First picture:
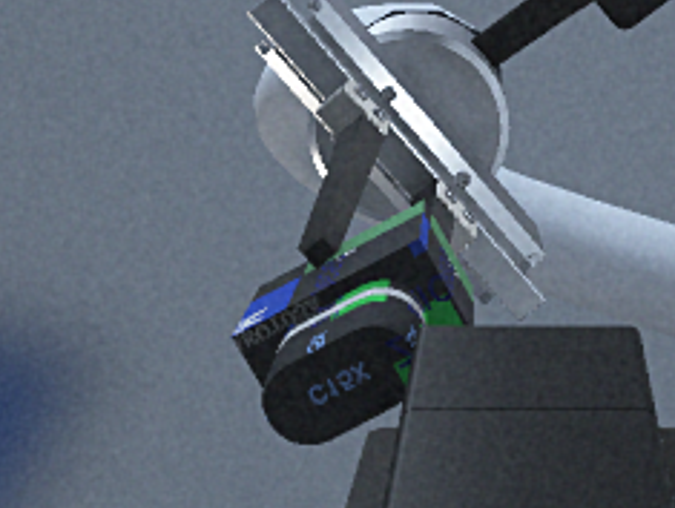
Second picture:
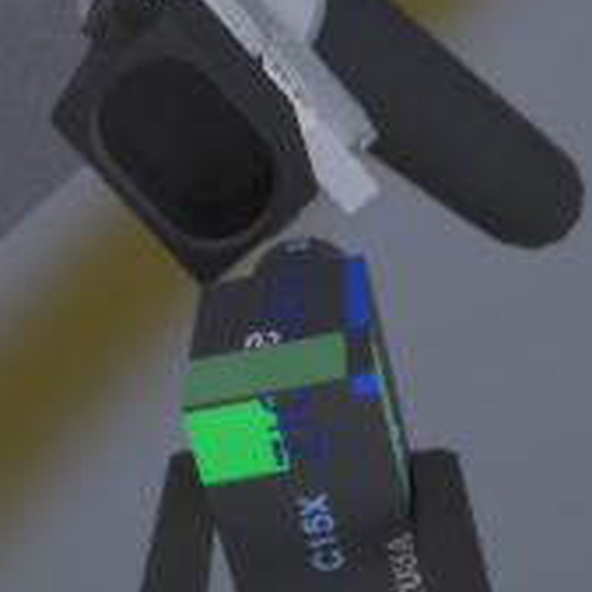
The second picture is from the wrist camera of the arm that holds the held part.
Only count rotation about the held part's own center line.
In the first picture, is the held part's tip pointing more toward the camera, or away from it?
toward
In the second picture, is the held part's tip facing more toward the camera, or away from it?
away
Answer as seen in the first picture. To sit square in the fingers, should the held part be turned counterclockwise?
yes
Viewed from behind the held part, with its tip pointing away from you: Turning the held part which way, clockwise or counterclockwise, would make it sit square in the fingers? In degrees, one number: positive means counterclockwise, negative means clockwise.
-12
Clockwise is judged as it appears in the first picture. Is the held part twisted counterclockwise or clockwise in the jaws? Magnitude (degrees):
clockwise, 12°
